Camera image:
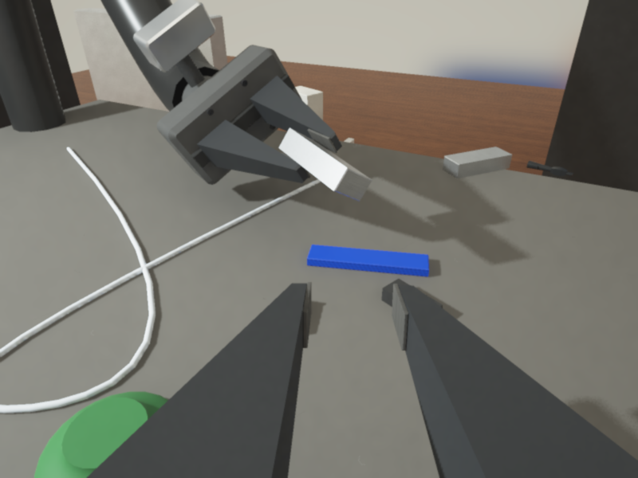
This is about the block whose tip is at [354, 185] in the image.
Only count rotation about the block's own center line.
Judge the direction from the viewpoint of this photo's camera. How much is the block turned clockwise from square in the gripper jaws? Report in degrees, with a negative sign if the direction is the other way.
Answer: -27

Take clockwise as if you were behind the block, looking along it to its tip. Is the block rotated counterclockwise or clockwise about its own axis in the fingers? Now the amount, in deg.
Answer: 27° clockwise
